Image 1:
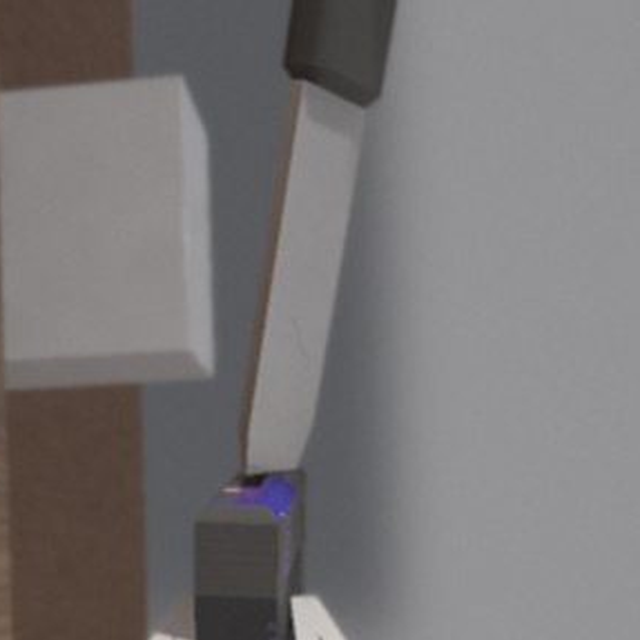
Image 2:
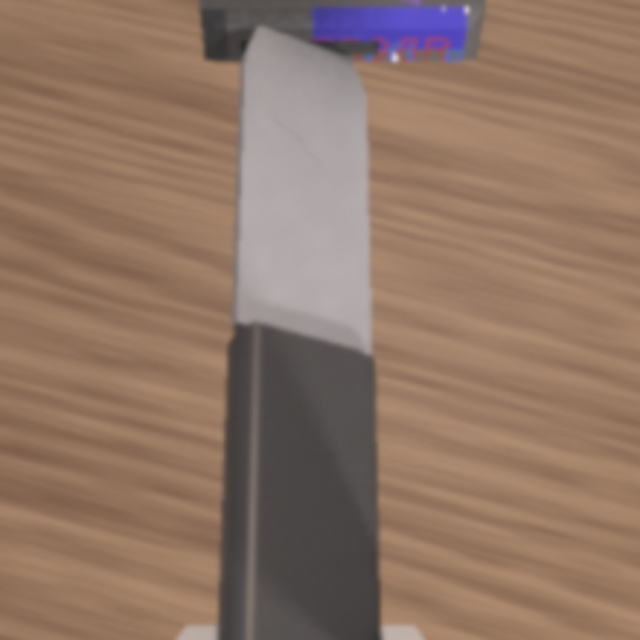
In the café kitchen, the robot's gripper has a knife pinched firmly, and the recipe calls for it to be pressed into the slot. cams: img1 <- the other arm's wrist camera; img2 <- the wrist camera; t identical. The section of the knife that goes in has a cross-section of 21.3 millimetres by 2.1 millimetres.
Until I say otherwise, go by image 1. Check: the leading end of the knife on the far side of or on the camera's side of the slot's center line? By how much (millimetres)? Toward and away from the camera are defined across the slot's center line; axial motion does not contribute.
far side, 1 mm
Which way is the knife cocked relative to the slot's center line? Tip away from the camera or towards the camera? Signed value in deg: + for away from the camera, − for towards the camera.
+0.5
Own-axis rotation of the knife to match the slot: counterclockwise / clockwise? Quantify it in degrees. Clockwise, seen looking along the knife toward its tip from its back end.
counterclockwise, 24.2°
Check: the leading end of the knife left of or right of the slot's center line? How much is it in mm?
right, 2 mm
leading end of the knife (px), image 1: [269, 470]
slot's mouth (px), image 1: [257, 476]
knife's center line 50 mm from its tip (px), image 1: [320, 161]
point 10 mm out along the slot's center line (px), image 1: [258, 417]
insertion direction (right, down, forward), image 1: [-0.01, 0.96, 0.28]
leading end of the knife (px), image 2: [304, 44]
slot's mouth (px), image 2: [309, 48]
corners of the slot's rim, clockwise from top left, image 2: [240, 40], [379, 40], [378, 54], [241, 55]
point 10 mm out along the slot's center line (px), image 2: [310, 99]
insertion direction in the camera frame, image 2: [0.00, -0.95, 0.31]
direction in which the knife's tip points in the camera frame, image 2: [0.01, -0.89, 0.45]
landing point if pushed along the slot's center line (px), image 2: [304, 40]
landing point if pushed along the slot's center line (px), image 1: [269, 475]
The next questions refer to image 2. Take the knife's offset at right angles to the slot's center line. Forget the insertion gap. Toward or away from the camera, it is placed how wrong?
Too much toward the camera
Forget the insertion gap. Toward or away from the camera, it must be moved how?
Away from the camera
